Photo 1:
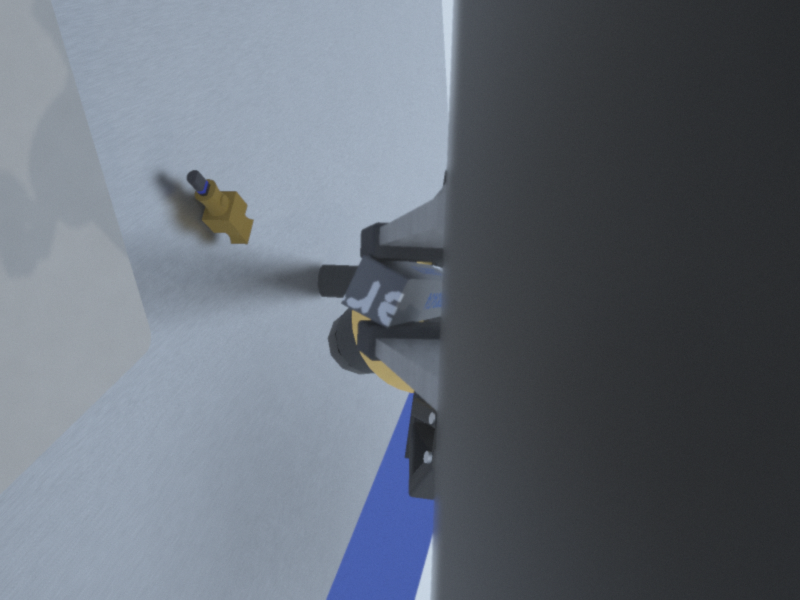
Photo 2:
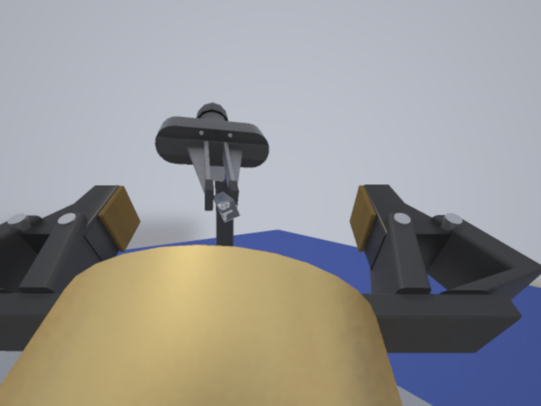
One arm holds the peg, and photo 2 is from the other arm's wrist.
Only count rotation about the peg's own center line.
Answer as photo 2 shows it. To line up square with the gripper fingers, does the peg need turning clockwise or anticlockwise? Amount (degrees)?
clockwise, 24.3°
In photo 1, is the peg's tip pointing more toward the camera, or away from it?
away
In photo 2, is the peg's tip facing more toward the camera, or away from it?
toward
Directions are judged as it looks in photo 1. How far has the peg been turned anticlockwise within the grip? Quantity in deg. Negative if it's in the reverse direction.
-24.3
